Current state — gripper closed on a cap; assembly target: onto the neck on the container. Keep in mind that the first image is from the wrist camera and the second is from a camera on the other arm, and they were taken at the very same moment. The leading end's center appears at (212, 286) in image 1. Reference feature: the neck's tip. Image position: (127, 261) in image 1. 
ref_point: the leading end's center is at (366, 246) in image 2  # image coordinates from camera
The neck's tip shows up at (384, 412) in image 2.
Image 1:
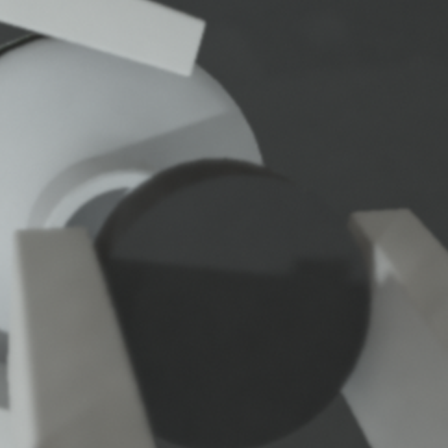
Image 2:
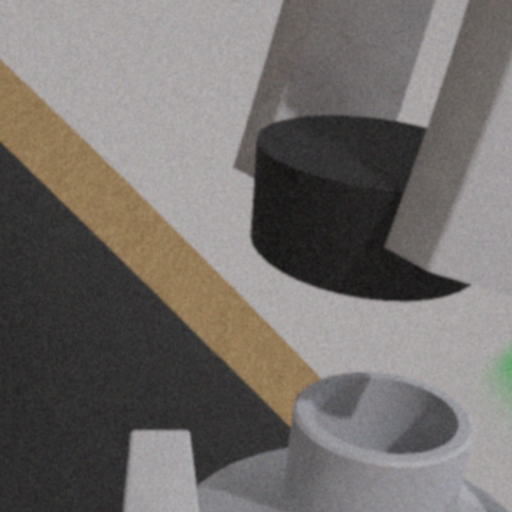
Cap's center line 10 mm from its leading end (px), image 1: (229, 310)
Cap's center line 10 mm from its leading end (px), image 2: (376, 171)
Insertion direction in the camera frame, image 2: [0.00, 0.92, 0.40]
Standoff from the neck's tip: 21.8 mm
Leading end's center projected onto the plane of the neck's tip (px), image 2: (348, 397)
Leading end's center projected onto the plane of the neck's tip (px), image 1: (165, 240)
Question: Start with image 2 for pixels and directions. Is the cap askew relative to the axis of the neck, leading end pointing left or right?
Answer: Left
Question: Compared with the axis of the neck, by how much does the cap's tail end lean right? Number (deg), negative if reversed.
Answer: 2.2
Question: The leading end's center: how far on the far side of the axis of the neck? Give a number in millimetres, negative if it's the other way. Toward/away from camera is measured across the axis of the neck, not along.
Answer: 2.6
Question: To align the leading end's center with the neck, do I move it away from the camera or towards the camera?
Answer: Towards
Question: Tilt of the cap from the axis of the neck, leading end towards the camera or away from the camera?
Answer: Away
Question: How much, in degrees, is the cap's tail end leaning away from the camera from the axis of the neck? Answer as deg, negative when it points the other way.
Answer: -6.2
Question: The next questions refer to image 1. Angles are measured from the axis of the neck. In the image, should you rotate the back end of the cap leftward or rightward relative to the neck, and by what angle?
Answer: Rightward, 6.4°
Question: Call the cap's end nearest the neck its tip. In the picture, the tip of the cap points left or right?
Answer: right
